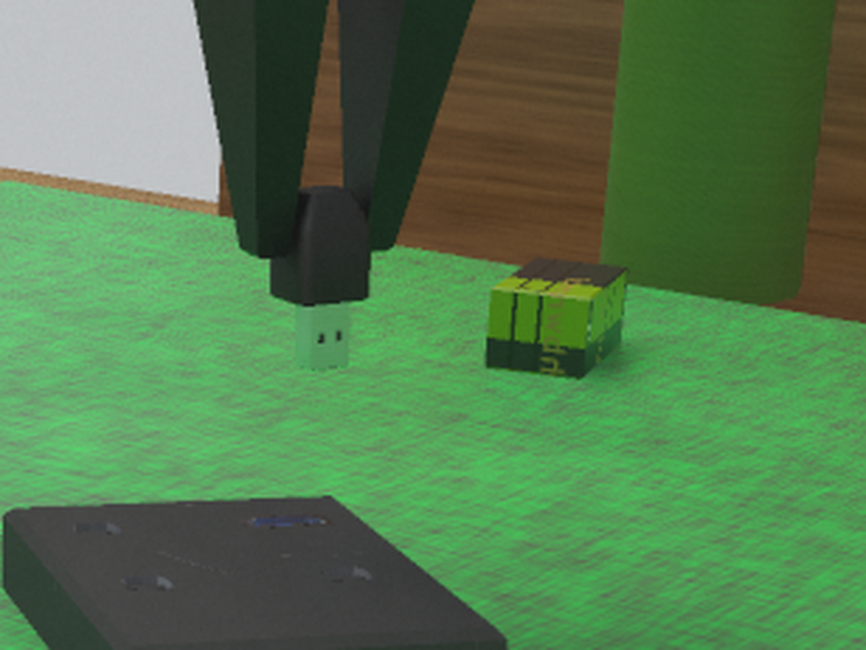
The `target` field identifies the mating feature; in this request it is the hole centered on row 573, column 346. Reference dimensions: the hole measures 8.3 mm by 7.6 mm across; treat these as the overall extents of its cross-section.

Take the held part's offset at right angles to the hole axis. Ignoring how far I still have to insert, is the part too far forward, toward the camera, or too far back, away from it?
It's too far back.
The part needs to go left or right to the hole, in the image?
Right
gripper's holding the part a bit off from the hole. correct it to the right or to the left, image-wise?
to the right
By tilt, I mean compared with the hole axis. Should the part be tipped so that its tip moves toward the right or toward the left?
Its tip should move toward the left.
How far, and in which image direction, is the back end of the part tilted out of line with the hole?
3° to the left
